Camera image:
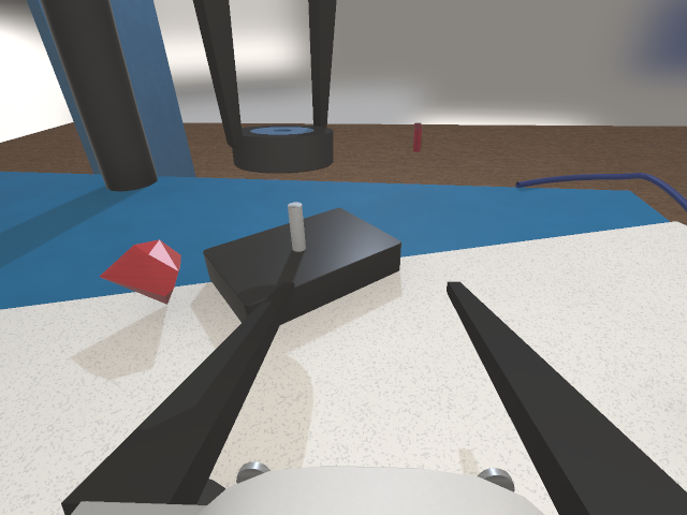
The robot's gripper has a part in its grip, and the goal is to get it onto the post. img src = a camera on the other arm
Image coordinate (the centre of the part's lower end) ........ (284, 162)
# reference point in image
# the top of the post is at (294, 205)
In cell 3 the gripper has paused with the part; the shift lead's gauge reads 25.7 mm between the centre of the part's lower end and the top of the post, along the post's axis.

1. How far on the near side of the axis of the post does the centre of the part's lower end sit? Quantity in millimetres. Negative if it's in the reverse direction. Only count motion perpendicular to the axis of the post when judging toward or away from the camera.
-2.2

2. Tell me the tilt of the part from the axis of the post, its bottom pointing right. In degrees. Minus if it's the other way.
-3

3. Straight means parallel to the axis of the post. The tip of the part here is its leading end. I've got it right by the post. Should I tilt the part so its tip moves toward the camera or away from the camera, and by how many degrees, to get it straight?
Tip away from the camera, 6°

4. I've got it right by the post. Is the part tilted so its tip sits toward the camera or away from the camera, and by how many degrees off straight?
Tip toward the camera, 6°
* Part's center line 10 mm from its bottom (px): (283, 144)
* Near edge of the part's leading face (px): (285, 173)
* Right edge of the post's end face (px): (301, 204)
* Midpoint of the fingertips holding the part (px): (282, 140)
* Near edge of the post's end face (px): (295, 207)
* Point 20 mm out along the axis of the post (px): (291, 173)
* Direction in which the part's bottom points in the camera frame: [0.00, 0.90, 0.43]
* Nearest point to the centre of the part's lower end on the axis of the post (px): (290, 163)
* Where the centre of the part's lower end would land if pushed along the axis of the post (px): (289, 204)
